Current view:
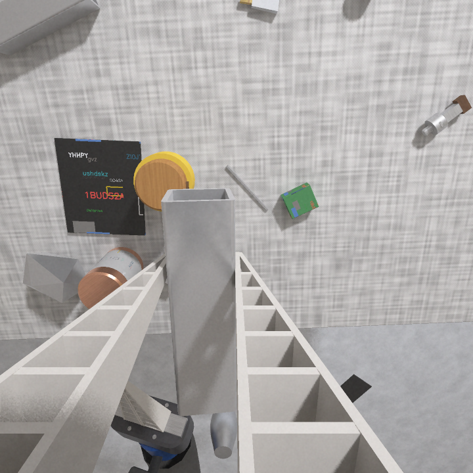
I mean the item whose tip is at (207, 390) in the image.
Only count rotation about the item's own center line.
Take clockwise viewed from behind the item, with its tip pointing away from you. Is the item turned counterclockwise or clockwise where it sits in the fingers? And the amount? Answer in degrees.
5 degrees counterclockwise
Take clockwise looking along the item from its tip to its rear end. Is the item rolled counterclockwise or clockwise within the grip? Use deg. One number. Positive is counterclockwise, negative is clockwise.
-5
